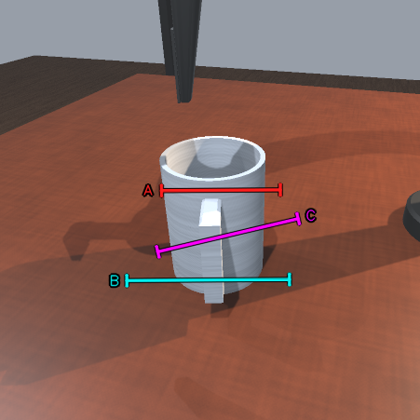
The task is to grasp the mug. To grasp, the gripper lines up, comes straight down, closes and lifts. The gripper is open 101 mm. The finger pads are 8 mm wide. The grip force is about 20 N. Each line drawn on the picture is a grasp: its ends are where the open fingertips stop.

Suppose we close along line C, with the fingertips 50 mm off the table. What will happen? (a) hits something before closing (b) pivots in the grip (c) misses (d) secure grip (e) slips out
d
